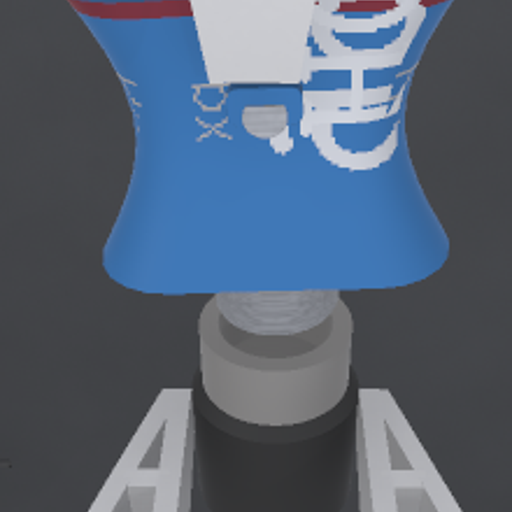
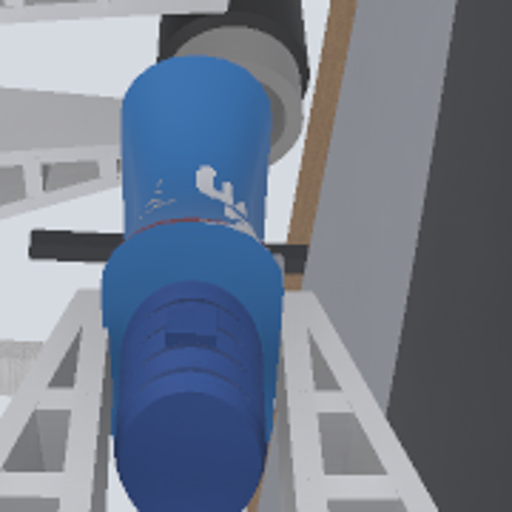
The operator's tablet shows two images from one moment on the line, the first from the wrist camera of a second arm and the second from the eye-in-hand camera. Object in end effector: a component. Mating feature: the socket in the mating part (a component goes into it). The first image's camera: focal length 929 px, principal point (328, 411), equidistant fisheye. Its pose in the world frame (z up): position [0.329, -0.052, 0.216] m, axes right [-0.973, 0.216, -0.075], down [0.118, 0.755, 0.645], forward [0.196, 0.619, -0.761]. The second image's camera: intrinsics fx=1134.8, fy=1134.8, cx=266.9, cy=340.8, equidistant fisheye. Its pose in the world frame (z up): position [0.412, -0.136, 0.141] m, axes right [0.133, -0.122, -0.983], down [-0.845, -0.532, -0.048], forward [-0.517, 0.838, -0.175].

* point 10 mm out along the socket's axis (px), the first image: (276, 255)
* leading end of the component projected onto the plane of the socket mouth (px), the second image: (196, 120)
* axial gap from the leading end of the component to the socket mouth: 7.3 mm
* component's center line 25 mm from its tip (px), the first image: (268, 104)
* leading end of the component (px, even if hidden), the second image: (195, 152)
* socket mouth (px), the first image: (275, 321)
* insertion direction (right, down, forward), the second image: [-0.04, -0.73, 0.68]
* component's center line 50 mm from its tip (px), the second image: (190, 436)
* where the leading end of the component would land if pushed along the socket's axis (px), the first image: (277, 347)
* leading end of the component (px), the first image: (277, 299)
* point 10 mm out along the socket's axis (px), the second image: (234, 163)
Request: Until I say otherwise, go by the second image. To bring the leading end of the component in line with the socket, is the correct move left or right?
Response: right
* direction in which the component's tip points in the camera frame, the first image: [0.00, 0.73, 0.69]
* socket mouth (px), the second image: (233, 119)
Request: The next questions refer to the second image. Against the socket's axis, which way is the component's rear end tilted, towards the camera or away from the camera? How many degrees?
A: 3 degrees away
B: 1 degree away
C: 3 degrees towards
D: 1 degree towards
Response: C
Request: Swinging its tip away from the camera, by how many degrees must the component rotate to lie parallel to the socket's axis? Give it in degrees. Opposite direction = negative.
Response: -3
